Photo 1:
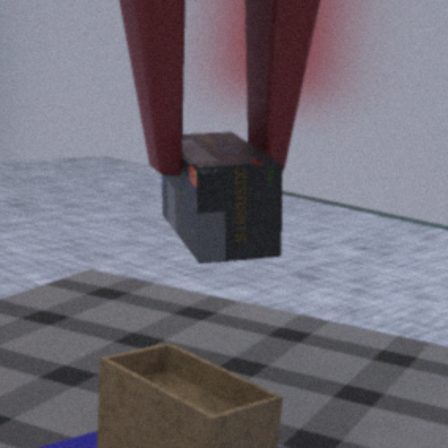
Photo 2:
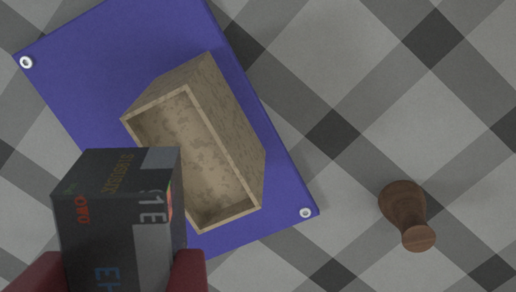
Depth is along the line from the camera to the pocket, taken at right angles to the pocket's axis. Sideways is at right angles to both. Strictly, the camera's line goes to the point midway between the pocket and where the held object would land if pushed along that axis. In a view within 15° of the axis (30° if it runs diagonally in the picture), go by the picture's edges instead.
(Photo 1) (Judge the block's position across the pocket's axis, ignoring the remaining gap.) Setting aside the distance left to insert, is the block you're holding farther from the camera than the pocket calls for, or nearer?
Nearer

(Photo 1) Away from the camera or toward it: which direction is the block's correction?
Away from the camera.

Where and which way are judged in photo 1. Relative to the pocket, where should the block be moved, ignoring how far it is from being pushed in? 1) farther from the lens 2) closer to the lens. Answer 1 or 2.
1

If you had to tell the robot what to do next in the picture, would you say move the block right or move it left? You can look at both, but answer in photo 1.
I'd say move it left.

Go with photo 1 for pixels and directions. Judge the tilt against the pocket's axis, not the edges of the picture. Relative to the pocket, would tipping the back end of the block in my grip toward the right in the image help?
Yes

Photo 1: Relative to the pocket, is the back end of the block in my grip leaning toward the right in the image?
No

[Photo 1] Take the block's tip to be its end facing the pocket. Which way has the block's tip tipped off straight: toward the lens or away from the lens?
Away from the lens, by 4°.

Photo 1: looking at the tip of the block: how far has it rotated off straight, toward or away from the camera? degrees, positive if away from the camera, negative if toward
+4°
